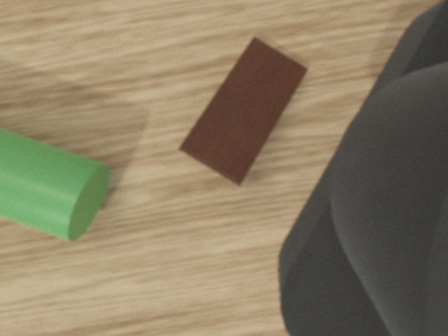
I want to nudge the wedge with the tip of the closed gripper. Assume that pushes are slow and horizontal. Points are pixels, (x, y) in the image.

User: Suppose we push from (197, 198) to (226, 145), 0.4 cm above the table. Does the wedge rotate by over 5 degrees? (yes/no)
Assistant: no

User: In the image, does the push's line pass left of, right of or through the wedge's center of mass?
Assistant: Through it
